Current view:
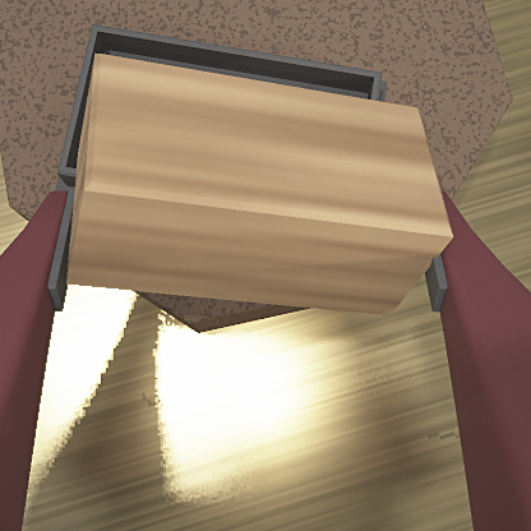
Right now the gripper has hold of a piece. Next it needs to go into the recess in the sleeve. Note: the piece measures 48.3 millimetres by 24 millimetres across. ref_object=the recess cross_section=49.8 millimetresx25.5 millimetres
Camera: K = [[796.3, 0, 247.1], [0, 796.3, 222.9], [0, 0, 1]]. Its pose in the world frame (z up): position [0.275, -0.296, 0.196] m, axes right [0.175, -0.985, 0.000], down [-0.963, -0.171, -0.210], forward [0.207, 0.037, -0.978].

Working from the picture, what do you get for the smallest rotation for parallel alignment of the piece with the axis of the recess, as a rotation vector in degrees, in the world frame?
[-12, -28, 0]

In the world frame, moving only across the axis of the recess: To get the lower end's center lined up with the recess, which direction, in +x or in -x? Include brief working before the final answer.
Move right ≈ -2.0 mm, along [0.18, -0.98, 0.00]
Move down in the image ≈ -22.6 mm, along [-0.98, -0.18, 0.00]
x: -2.0 × 0.18 + -22.6 × -0.98 = 21.8 mm
So: +x

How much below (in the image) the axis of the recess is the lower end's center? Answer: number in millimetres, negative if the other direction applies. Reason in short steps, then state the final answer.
Lower end at [231, 236], recess at [221, 121]
Gap along the axis ≈ 11.3 mm
Pushed straight in, it lands at [232, 249]
Its miss has a component of 128.2 px down in the image
Scale that way ≈ 5.67 px/mm
Offset = 128.2 / 5.67 = 22.6 mm
So: +22.6

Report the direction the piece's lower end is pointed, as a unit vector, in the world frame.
[-0.46, 0.20, -0.86]

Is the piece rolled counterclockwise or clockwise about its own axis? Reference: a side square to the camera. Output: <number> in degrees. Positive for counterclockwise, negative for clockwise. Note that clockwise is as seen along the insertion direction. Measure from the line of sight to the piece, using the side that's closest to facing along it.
+22

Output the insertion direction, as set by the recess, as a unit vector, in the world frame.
[0.00, 0.00, -1.00]

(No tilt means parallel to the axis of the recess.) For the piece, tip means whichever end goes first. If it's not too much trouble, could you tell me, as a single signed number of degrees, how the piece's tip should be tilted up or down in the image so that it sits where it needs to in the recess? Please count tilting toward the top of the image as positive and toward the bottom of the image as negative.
+25°

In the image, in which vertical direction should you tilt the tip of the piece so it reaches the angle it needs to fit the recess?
Up

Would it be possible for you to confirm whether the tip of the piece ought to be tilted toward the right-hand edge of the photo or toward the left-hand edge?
It ought to be tilted toward the right-hand edge.

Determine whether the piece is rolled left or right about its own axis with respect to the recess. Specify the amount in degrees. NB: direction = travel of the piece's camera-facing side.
right, 10°

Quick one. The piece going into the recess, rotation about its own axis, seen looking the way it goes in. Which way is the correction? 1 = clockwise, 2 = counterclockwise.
1
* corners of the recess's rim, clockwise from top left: [97, 31], [374, 77], [352, 216], [65, 166]
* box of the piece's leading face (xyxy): [71, 160, 382, 313]
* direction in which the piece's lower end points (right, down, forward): [-0.27, 0.59, 0.76]
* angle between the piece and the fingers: 85°
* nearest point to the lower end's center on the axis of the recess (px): [219, 97]
